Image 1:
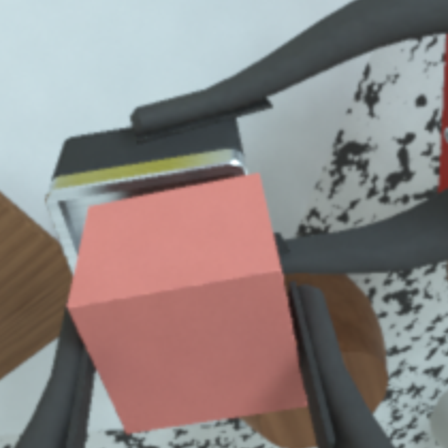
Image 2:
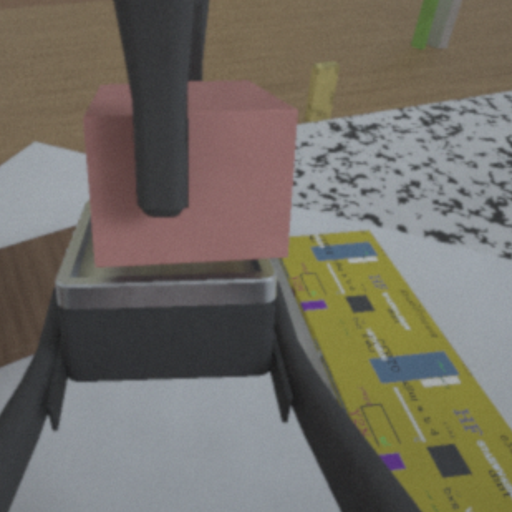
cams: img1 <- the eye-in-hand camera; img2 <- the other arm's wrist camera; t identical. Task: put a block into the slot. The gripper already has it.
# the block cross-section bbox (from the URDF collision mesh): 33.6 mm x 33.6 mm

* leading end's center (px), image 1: x=191, y=254
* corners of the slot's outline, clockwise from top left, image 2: x=95, y=200, x=232, y=197, x=262, y=271, x=69, y=277
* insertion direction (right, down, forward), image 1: [-0.01, -0.51, 0.86]
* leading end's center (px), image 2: x=183, y=220

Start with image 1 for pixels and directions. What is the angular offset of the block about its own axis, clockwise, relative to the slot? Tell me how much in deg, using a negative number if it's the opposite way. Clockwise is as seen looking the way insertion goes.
-3
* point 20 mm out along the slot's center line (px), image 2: x=162, y=146
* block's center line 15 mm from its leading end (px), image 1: x=193, y=309

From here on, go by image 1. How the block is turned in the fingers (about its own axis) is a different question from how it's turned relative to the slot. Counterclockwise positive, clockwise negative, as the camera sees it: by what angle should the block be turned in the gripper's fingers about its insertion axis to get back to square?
-11°

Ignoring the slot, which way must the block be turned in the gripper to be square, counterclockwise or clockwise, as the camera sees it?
It must be turned clockwise in the gripper.
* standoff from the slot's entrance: 5.7 mm
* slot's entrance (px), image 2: x=165, y=230
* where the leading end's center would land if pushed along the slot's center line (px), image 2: x=183, y=245
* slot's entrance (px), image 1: x=162, y=255
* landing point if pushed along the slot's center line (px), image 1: x=191, y=236
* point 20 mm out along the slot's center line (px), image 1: x=160, y=326

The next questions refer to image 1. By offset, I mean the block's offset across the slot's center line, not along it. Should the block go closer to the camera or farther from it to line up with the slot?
Farther

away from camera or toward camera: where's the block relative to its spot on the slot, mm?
toward camera, 5.1 mm
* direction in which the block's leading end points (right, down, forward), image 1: [-0.01, -0.51, 0.86]

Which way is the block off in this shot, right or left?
It's off to the right.

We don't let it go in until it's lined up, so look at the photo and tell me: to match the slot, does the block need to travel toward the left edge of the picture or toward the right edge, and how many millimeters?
Toward the left edge, 6.2 mm

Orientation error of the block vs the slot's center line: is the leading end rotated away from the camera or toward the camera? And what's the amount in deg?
0°

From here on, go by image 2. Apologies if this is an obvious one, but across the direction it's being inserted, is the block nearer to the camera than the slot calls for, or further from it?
nearer
